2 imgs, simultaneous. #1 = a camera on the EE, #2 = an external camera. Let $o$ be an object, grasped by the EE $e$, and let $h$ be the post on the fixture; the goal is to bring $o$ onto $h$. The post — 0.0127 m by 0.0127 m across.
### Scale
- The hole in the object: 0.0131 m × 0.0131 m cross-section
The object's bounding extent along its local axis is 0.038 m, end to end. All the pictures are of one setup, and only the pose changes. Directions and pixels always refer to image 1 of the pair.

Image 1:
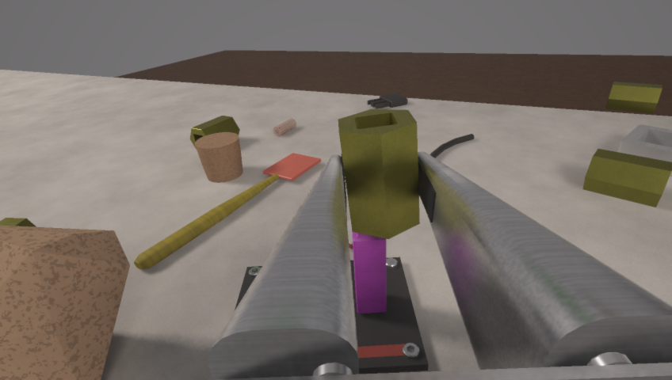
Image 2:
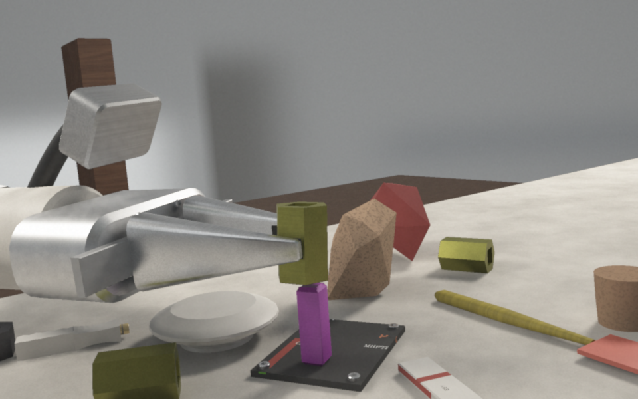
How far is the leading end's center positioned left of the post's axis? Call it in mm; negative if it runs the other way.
-5.9
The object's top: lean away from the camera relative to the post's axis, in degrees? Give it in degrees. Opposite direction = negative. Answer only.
1
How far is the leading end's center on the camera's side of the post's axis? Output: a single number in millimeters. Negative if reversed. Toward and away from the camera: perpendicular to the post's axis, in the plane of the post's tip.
1.2
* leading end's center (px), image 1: (383, 218)
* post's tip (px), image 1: (368, 226)
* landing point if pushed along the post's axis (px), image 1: (383, 228)
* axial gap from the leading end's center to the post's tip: 4.9 mm

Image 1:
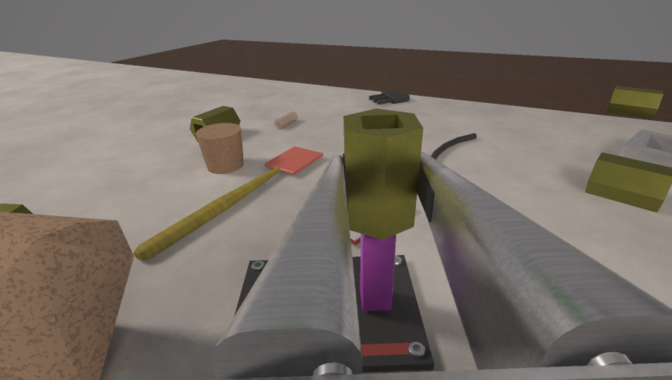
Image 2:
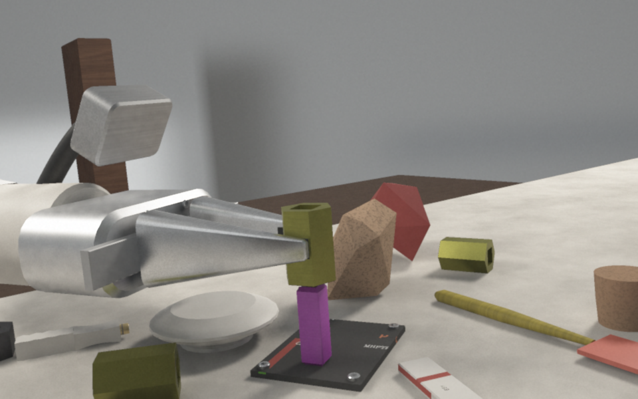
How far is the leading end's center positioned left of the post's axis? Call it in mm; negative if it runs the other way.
0.0
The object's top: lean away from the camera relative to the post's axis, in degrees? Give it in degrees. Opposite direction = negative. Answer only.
0
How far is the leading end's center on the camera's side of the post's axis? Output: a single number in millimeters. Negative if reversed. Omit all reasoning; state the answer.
0.0
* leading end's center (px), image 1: (378, 217)
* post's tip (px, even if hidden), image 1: (377, 224)
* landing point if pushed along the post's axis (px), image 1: (377, 224)
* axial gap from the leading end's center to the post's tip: 3.0 mm

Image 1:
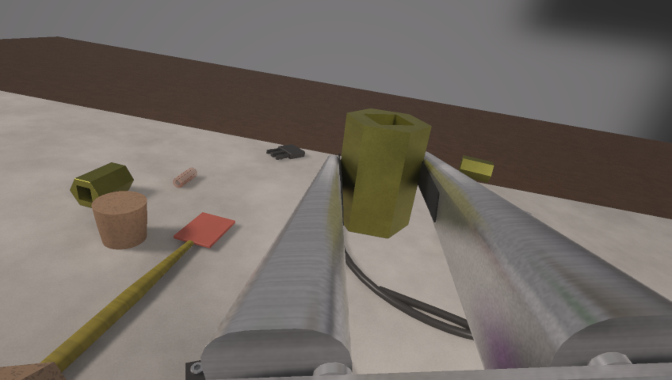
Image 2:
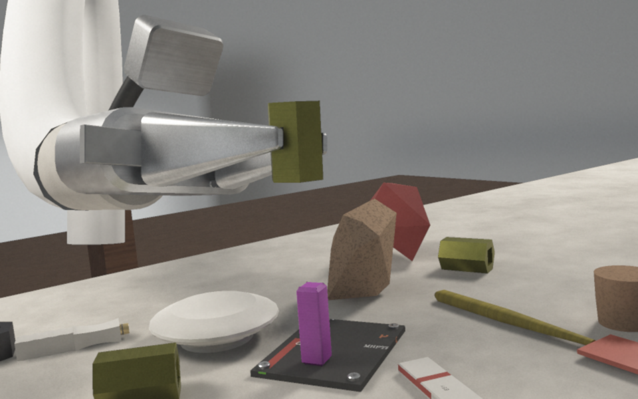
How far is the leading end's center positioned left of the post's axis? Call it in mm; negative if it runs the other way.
-6.3
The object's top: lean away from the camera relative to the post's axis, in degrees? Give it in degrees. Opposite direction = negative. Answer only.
0
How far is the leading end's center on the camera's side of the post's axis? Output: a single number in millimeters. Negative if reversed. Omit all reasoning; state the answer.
-3.3
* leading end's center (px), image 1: (370, 218)
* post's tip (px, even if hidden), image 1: (333, 328)
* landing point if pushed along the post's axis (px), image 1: (348, 326)
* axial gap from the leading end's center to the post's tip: 56.5 mm
